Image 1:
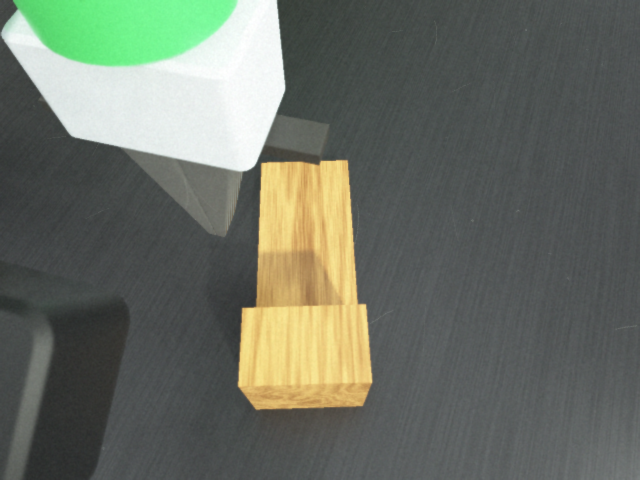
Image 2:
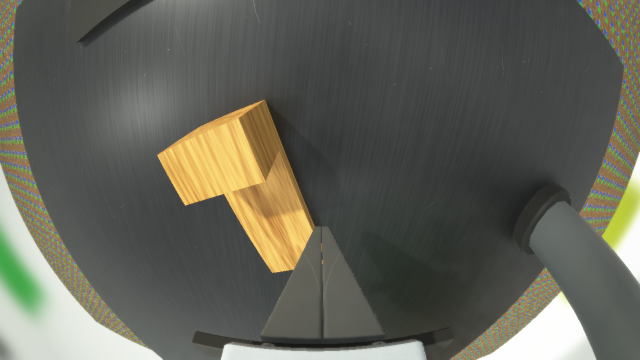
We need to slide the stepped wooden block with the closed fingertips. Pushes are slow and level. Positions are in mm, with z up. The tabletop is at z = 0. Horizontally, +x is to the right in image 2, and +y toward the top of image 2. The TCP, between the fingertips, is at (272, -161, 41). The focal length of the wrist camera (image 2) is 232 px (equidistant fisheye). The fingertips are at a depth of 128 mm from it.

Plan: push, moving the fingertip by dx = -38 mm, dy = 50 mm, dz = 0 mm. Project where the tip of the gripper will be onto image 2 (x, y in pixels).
(241, 152)

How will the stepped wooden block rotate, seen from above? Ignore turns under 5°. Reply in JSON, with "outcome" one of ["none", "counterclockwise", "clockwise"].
{"outcome": "counterclockwise"}

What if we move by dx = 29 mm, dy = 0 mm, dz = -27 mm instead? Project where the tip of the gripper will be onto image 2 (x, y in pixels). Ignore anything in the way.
(364, 206)

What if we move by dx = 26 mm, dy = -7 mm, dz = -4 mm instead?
(364, 237)

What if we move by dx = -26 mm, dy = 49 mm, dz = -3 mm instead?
(267, 150)

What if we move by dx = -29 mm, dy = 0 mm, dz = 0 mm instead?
(270, 234)
